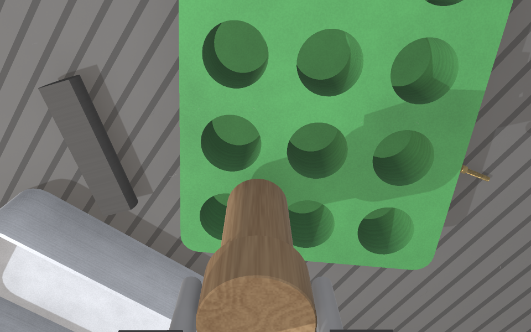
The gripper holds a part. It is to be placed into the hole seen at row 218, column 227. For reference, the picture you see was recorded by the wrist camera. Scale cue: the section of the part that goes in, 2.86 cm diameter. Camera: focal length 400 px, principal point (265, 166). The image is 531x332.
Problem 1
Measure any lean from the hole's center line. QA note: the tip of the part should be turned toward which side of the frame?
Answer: Right
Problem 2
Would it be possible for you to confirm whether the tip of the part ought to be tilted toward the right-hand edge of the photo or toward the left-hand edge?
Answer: It ought to be tilted toward the right-hand edge.
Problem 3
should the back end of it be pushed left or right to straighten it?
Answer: left
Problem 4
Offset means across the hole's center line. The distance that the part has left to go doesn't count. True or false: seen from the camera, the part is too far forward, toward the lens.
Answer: True
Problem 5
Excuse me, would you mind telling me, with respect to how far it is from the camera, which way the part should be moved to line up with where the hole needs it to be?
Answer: Farther from the camera
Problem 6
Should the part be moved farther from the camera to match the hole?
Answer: Yes
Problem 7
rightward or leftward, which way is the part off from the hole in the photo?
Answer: rightward
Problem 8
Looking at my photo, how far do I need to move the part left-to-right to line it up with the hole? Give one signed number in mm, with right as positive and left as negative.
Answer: -13.8 mm
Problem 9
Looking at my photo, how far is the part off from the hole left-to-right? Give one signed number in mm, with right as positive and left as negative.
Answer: +13.8 mm
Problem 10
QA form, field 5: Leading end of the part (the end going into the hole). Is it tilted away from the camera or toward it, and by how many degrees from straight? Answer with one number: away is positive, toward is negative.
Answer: 2°
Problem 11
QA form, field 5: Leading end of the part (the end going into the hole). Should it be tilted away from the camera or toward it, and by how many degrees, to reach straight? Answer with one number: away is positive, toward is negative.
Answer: -2°
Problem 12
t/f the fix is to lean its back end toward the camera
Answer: false
